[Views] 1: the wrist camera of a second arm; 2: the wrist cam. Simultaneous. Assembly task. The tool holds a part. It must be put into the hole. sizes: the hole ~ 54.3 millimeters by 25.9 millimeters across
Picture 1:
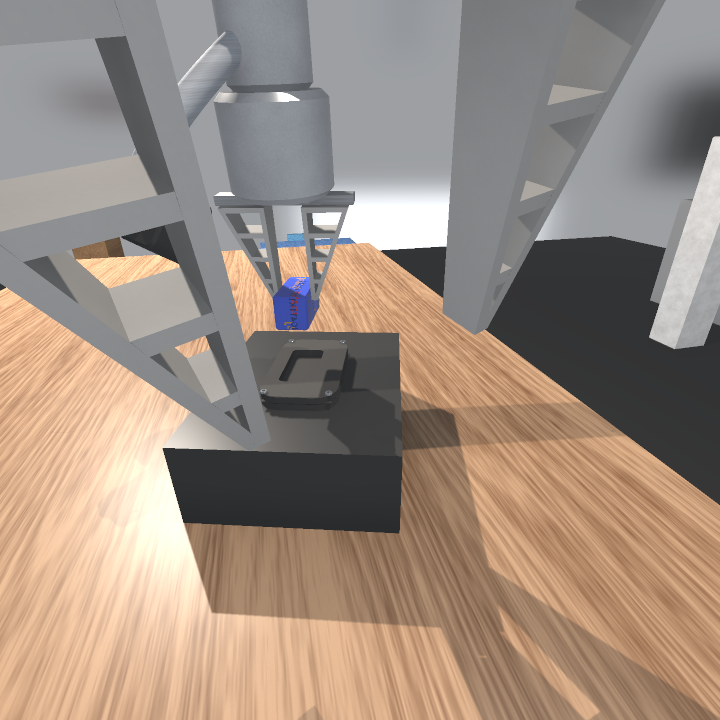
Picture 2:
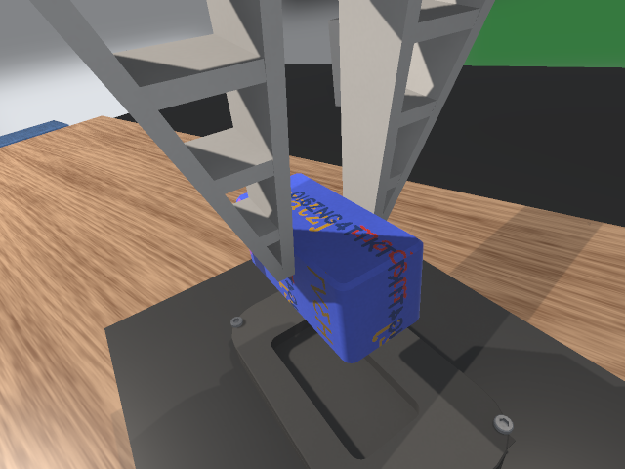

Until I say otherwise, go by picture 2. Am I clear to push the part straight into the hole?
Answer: Yes. It's lined up and straight, so slide it straight in.

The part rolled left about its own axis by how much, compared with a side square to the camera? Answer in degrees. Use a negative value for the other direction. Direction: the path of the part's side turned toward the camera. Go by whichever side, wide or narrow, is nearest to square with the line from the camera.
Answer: -29.8

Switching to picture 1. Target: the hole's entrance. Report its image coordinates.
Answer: (302, 364)

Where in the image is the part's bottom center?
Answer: (299, 317)

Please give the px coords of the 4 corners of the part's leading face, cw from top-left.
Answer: (292, 306), (318, 306), (307, 330), (276, 329)

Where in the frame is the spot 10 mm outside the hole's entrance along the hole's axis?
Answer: (301, 352)

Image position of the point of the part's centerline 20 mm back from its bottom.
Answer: (297, 291)

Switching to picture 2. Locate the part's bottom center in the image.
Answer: (325, 286)

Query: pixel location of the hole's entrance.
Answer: (337, 371)

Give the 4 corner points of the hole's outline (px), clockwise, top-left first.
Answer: (267, 341), (322, 309), (425, 410), (358, 465)

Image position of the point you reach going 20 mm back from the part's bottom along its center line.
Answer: (317, 227)

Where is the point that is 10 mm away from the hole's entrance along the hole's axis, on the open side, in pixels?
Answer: (334, 353)

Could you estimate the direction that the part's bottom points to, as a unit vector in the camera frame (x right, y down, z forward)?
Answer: [0.12, 0.82, 0.56]

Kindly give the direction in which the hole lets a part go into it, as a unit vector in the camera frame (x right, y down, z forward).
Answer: [0.12, 0.82, 0.56]

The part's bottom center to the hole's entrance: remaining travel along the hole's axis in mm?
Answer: 38.9 mm

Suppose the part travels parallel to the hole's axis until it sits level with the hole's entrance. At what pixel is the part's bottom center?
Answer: (336, 370)

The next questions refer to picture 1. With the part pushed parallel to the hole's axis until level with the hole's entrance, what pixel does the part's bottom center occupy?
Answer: (303, 364)
